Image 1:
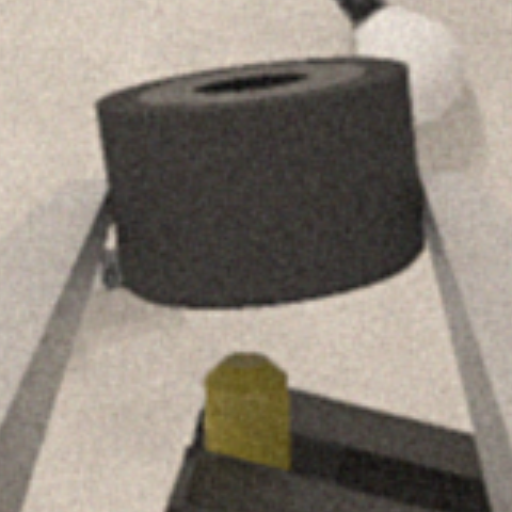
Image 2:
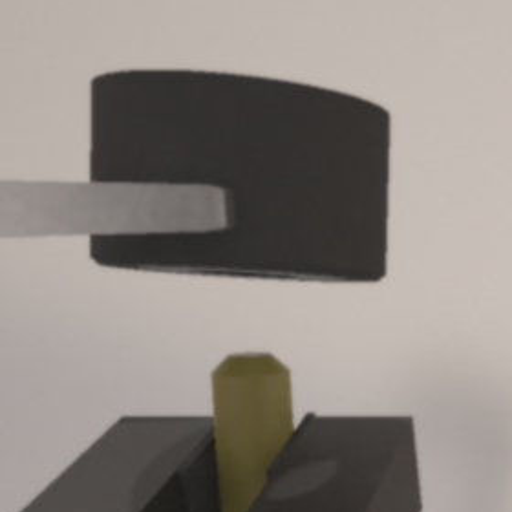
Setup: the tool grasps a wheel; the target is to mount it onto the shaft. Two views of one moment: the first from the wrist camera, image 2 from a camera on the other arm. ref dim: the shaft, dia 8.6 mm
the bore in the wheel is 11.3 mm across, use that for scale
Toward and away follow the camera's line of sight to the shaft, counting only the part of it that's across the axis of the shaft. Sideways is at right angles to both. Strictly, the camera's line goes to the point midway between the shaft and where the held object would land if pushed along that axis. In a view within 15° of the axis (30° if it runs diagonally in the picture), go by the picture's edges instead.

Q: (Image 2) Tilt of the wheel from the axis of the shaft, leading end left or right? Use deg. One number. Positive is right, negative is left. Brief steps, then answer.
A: Leading end at (244, 274)
10 mm back along its center line: (245, 181)
If it were straight, that would be at (237, 181)
The difference has a component of 8.1 px right
At about 9.83 px/mm, that's 8.1 / 9.83 = 0.8 mm
Its tail end leans asin(0.8 / 10) = 5° that way, so its leading end points left
=> -5

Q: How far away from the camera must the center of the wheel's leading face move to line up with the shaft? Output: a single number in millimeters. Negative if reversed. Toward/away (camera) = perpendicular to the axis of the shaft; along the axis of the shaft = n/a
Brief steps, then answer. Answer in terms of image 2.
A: Image 2: leading end at (244, 274), shaft at (249, 354)
Image 1: leading end at (274, 268), shaft at (245, 359)
Let g be the gap along the axis, d the offset away from image 2's camera, and s the offset to the right in image 2
s ≈ 0.0 mm
In image 2 it looks 8.8 mm out along the axis: 0.99 g + 0.11 d = 8.8
In image 1 it looks 3.1 mm across the axis (right is positive): -0.97 d - 0.23 s = 3.1
Solving: g = 9.2 mm, d = -3.2 mm
=> +3.2

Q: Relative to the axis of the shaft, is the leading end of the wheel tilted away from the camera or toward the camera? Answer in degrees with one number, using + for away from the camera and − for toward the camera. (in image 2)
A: -5
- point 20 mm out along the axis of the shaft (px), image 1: (239, 165)
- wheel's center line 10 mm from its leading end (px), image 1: (262, 169)
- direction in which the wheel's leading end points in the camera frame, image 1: [0.12, 0.95, 0.29]
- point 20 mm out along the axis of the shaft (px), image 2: (236, 174)
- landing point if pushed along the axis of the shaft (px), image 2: (250, 357)
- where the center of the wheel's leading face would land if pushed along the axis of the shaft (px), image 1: (276, 355)
